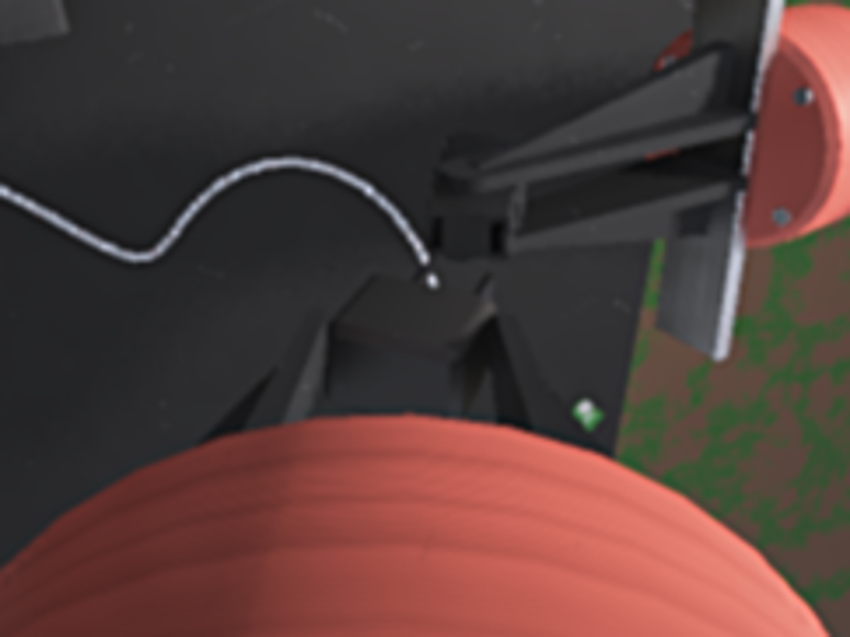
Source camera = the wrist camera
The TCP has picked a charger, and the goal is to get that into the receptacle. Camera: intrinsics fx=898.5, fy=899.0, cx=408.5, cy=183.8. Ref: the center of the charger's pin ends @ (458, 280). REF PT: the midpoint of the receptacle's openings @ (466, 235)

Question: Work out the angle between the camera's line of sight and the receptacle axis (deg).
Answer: 25°
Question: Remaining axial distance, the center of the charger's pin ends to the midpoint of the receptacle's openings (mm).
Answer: 12.1 mm
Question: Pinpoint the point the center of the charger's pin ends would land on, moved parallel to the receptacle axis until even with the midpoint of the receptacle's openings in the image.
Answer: (465, 255)
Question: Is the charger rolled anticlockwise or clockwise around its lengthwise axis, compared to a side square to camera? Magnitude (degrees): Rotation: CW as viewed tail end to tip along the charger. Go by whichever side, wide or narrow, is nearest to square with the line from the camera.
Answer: anticlockwise, 27°
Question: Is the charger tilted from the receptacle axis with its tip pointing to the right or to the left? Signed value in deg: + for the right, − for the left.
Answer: +10
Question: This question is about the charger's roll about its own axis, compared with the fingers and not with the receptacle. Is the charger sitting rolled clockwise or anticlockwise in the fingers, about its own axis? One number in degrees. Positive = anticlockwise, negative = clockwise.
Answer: 0
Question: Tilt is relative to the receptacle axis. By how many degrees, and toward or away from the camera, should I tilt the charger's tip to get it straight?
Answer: 3 degrees, away from the camera.
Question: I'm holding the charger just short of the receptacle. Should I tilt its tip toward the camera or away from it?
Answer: Away from the camera.
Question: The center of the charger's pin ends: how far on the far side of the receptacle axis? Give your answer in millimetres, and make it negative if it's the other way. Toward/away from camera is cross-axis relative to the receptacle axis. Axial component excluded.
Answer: +4.5
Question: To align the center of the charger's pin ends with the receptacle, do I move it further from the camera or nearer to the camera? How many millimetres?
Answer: nearer, 4.5 mm
